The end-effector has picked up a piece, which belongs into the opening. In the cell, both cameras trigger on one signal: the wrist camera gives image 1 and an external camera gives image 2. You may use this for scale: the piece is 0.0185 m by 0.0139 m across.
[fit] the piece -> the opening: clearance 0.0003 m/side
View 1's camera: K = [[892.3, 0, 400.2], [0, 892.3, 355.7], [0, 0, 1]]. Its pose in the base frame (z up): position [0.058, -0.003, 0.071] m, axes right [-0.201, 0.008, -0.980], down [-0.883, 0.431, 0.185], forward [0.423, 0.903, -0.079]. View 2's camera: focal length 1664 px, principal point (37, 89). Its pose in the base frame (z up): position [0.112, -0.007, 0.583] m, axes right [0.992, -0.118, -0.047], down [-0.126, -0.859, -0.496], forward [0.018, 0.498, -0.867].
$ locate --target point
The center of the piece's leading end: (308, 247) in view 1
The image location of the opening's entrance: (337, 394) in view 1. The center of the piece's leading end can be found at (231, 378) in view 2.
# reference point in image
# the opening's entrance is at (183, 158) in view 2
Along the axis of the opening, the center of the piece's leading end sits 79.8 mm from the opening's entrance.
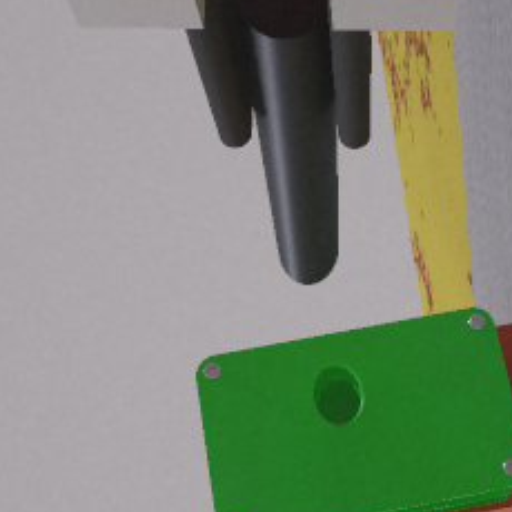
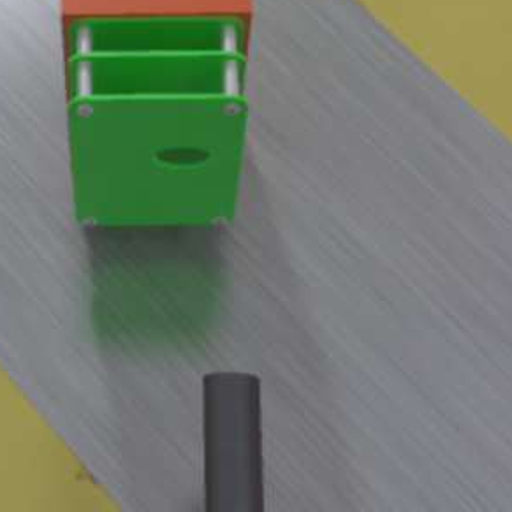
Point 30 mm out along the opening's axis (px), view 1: (331, 365)
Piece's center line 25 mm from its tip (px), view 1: (303, 196)
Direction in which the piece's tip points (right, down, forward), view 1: [-0.06, 0.30, 0.95]
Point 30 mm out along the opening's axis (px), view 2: (185, 237)
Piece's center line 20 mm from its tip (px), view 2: (232, 440)
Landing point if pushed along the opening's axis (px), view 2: (221, 157)
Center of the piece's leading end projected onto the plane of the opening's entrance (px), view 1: (328, 354)

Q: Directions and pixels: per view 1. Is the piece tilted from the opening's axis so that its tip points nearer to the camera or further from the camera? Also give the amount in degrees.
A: 1° further

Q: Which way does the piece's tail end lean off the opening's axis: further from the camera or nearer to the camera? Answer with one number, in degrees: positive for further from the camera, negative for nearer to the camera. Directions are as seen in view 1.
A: -1

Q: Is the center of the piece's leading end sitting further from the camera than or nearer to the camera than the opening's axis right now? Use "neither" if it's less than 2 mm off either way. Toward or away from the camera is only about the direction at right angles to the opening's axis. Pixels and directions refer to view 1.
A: Further

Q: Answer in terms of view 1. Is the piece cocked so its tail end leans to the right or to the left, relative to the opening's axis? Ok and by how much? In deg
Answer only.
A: 2° right

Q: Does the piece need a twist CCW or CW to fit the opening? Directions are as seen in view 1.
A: It needs an 11° twist CCW.

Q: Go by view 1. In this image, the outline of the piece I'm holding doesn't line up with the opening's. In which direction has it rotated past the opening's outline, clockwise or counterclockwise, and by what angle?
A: Clockwise, 11°.

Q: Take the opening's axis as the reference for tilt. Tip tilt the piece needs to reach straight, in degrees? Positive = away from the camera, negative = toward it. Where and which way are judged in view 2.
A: +2°

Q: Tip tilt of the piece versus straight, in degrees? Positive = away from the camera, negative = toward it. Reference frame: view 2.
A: -2°
